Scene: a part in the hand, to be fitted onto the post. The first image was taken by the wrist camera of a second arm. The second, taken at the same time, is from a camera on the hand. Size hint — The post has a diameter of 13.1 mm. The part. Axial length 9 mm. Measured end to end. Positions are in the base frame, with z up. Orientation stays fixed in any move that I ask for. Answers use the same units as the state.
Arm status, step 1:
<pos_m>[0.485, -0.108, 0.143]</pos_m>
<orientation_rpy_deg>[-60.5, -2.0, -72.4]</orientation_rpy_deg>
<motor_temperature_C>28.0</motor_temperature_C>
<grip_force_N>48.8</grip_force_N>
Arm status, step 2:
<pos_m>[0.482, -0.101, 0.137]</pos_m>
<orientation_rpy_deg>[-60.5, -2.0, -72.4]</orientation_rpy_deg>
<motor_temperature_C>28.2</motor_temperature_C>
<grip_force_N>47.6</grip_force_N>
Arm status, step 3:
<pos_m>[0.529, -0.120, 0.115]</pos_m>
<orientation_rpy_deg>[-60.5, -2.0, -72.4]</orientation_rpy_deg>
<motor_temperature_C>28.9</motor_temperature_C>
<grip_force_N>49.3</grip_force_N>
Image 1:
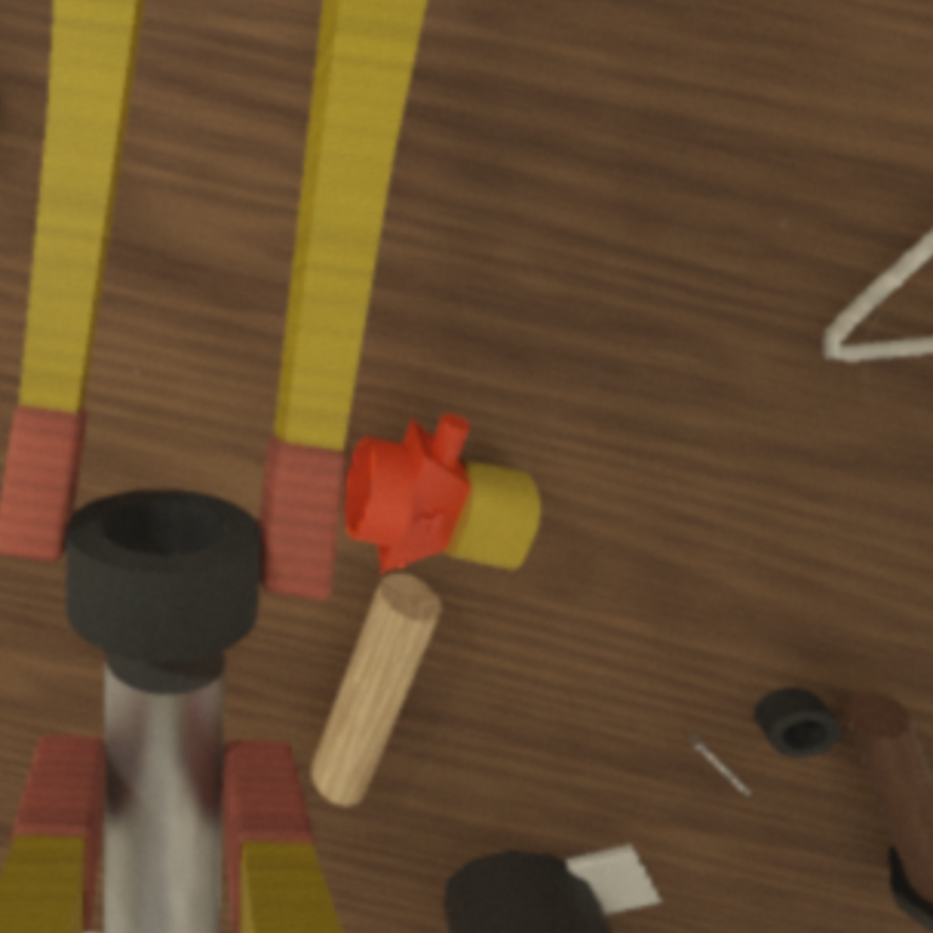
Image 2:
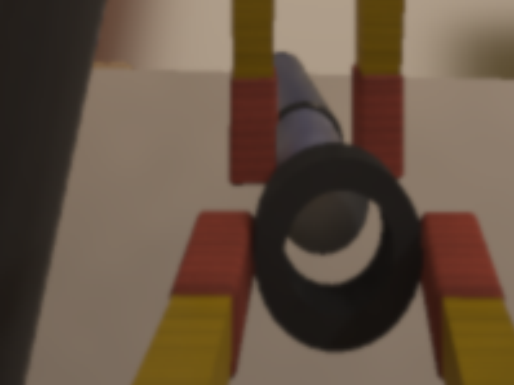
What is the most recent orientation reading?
[-60.5, -2.0, -72.4]
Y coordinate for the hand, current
-0.120 m
